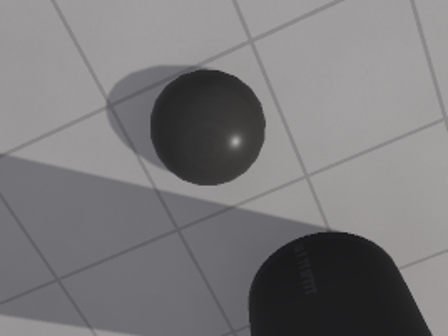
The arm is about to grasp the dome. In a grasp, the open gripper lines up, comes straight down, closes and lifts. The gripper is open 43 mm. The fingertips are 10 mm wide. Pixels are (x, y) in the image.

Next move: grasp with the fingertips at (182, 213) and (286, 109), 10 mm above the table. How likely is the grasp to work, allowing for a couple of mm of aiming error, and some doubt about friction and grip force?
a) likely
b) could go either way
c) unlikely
b
